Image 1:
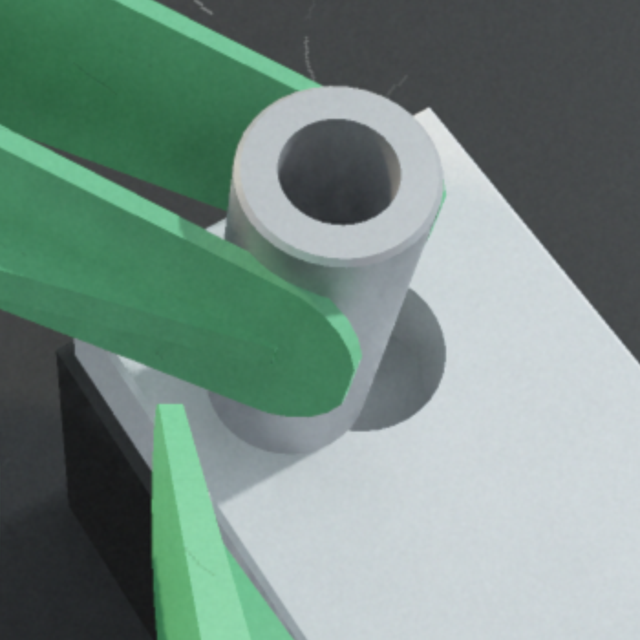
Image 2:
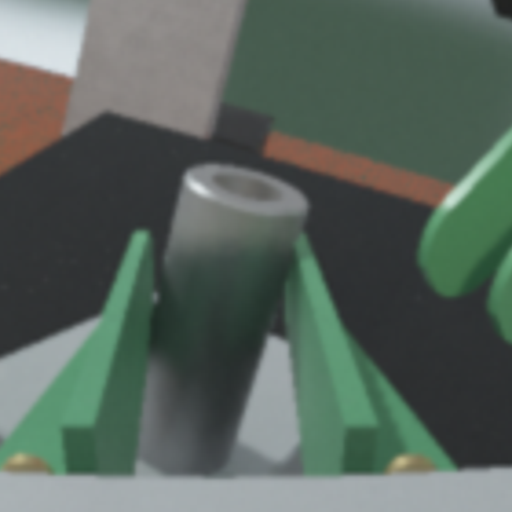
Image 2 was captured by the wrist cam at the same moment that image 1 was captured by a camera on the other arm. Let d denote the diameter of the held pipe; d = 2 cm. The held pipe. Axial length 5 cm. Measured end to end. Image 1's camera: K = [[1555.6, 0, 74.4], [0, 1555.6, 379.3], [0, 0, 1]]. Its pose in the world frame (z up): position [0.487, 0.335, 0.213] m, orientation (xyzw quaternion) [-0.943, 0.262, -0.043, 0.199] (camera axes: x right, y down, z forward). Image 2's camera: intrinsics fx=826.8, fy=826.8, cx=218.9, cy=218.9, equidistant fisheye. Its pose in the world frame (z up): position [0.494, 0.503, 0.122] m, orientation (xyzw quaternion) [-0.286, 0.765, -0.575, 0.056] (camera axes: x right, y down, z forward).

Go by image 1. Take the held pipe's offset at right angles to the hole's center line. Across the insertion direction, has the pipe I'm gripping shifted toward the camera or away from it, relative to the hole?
It has shifted toward the camera.

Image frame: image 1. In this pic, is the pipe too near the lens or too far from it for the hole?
Too near

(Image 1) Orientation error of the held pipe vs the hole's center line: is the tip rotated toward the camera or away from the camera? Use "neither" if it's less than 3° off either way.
neither
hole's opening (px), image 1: [355, 347]
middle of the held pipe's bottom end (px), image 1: [286, 379]
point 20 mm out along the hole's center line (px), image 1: [380, 274]
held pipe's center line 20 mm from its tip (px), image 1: [304, 308]
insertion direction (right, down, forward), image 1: [0.02, 0.40, 0.92]
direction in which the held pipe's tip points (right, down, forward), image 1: [0.02, 0.40, 0.92]
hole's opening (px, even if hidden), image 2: [137, 415]
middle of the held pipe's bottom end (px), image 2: [177, 441]
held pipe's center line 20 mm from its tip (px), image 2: [203, 348]
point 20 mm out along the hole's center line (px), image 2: [160, 323]
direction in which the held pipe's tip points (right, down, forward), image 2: [-0.24, 0.91, 0.33]
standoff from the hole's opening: 0.1 mm
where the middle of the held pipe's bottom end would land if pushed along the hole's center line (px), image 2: [177, 442]
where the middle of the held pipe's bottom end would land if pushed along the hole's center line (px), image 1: [286, 379]
